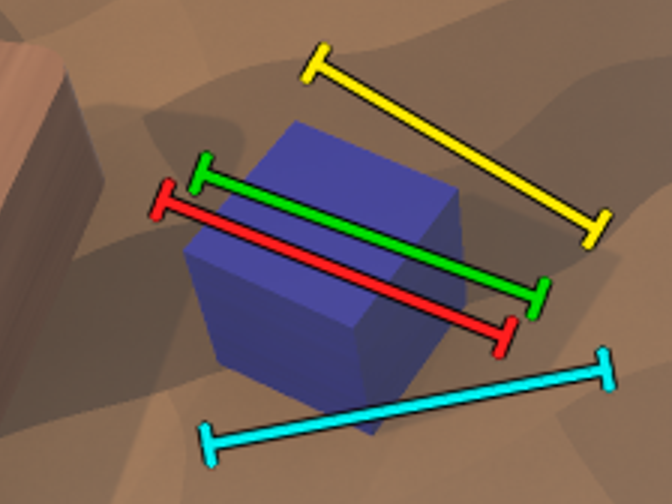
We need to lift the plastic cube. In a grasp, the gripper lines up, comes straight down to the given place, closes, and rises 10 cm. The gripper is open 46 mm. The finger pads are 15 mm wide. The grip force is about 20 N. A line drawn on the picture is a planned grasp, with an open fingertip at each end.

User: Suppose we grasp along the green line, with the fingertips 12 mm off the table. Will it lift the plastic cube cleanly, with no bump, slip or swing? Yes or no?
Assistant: Yes
